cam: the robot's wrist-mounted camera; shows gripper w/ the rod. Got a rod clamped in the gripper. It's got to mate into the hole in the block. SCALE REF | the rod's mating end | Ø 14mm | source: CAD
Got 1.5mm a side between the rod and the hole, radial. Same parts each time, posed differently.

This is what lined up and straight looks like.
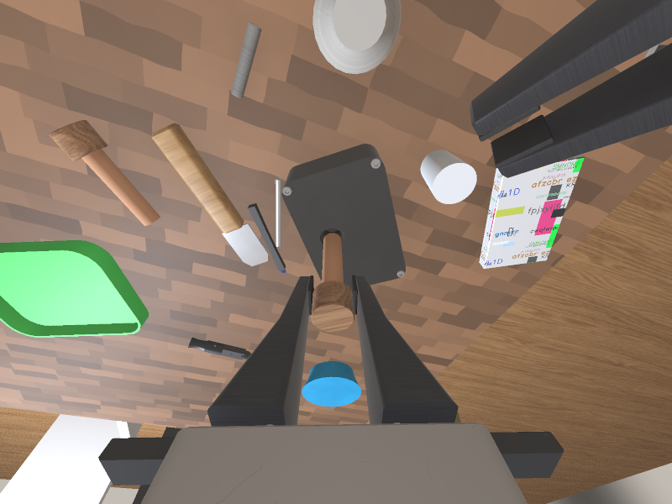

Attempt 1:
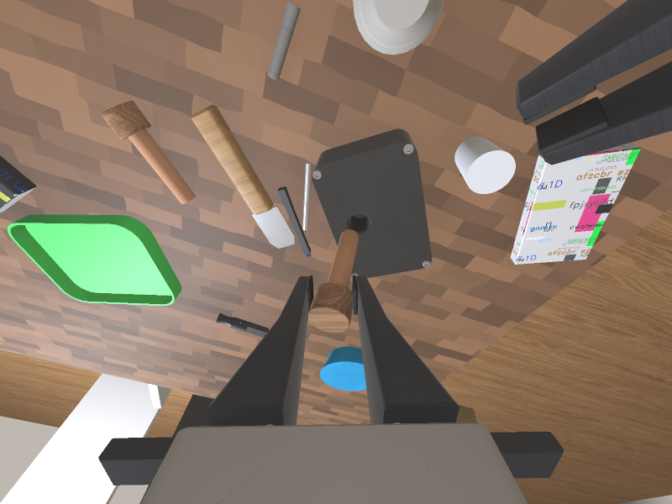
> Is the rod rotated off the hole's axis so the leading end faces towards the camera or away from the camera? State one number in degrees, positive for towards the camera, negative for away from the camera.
+2.4
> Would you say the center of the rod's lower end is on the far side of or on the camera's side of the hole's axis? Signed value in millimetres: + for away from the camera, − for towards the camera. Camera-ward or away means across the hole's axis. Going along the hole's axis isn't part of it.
+4.3
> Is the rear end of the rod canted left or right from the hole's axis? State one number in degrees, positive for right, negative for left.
-6.0
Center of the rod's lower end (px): [349, 236]
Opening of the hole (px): [359, 223]
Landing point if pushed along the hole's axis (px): [350, 228]
